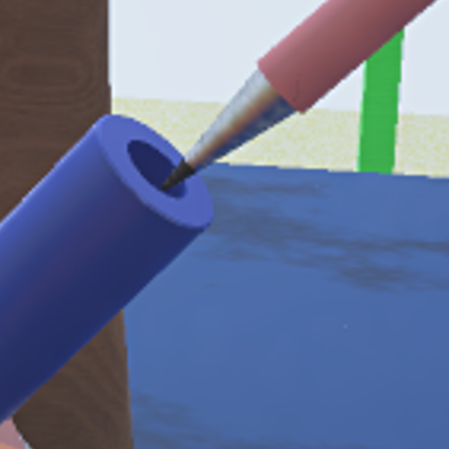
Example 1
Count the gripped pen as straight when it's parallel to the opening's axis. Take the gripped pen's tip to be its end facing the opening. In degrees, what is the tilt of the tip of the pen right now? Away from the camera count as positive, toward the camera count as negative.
-11°
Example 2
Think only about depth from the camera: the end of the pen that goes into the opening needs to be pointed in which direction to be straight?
Away from the camera
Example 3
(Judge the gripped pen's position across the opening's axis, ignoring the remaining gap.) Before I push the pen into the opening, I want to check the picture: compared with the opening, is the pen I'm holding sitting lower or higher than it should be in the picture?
lower
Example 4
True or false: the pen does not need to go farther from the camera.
False
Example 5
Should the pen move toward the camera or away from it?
away
